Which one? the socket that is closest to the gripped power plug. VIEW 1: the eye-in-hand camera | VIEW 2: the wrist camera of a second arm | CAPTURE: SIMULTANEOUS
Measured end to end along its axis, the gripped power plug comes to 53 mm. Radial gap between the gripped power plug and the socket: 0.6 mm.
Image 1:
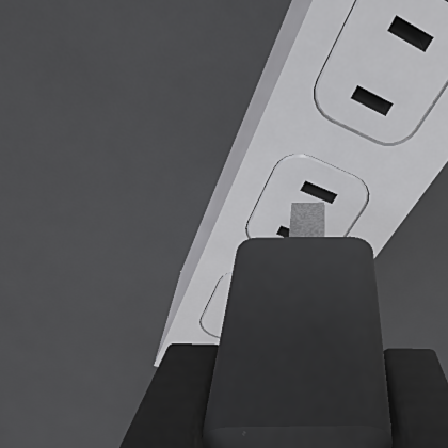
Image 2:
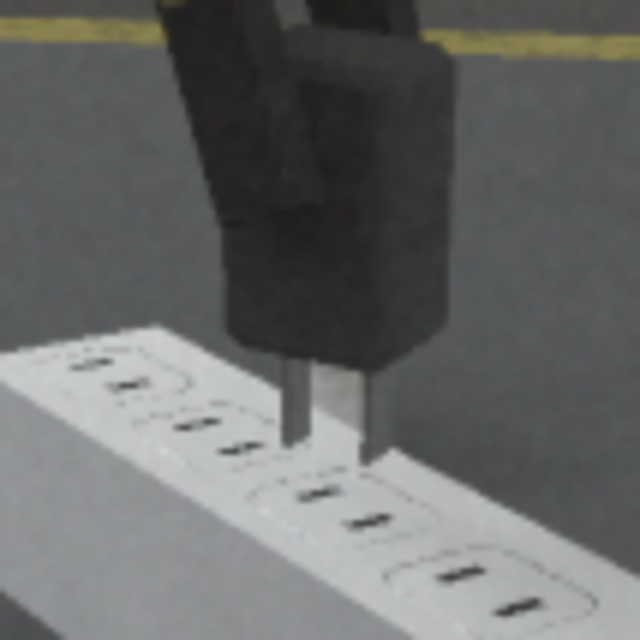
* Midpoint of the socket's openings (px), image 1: (305, 214)
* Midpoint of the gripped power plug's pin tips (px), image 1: (309, 230)
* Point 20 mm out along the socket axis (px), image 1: (303, 278)
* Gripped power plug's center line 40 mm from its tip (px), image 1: (303, 401)
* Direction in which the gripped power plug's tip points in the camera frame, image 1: [-0.01, -0.72, 0.70]
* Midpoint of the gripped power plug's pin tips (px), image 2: (335, 450)
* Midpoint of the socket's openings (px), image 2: (343, 507)
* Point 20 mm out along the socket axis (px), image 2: (343, 369)
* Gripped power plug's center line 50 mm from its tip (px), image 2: (339, 72)
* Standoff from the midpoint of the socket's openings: 8 mm
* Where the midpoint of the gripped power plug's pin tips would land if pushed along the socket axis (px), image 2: (335, 503)
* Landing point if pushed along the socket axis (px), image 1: (309, 207)
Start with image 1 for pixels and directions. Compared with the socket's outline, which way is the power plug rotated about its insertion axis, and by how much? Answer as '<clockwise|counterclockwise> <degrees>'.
counterclockwise 27
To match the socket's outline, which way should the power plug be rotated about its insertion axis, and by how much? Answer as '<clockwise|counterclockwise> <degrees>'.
clockwise 27
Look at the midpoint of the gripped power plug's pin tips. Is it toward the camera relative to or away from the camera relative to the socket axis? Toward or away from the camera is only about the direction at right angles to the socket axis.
Toward
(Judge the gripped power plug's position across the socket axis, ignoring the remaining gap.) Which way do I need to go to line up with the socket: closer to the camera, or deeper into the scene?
Deeper into the scene.
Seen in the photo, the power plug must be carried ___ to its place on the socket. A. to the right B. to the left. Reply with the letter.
B
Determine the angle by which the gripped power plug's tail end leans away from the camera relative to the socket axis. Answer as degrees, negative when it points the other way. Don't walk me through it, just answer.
1
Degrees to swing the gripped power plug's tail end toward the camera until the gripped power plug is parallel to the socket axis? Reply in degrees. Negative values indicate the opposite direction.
1
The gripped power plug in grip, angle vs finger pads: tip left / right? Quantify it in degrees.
0°
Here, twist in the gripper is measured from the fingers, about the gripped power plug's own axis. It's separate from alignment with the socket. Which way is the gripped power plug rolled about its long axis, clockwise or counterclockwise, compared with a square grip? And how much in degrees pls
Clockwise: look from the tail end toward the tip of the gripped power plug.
Counterclockwise, 4°
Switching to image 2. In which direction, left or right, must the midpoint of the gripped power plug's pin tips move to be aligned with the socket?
Right
